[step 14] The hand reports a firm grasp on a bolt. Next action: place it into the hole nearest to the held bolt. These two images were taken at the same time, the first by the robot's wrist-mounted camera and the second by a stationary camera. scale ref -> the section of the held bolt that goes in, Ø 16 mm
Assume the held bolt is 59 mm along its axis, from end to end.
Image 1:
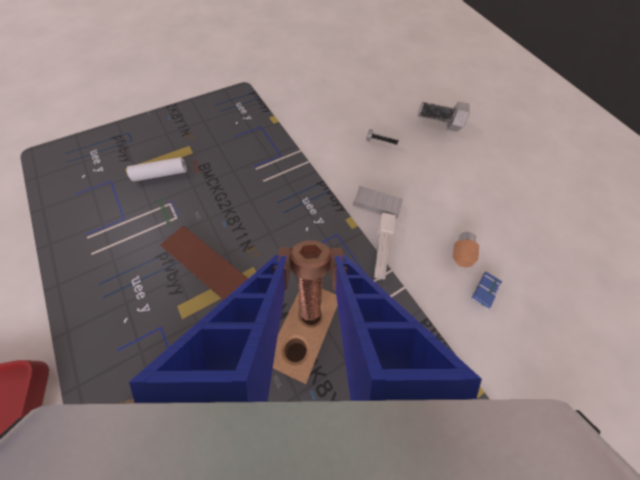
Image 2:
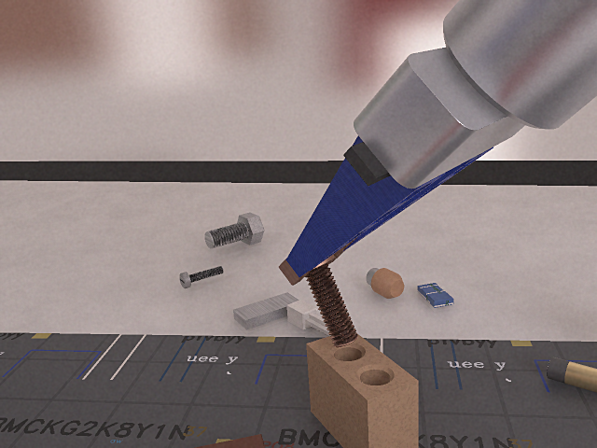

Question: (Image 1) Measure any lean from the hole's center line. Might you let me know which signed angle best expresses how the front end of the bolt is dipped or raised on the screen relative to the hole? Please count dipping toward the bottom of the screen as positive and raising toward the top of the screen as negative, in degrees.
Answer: +24°
